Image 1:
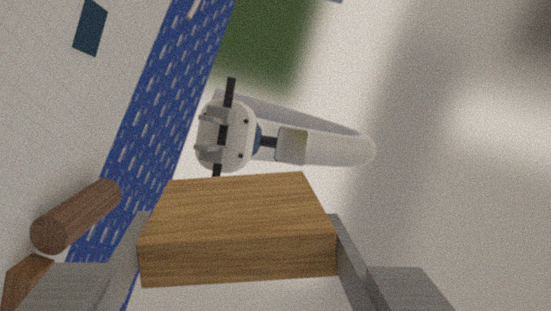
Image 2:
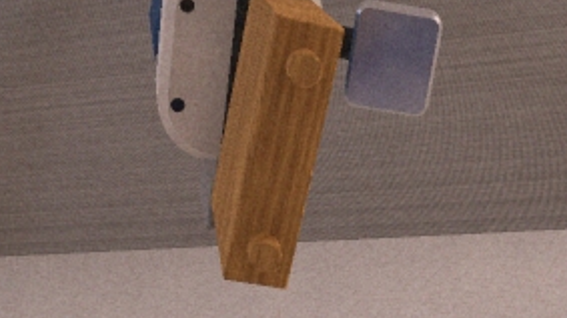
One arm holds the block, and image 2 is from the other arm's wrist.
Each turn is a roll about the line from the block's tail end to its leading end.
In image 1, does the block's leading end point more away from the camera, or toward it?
away

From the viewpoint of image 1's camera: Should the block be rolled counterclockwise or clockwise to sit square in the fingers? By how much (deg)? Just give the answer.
5° clockwise
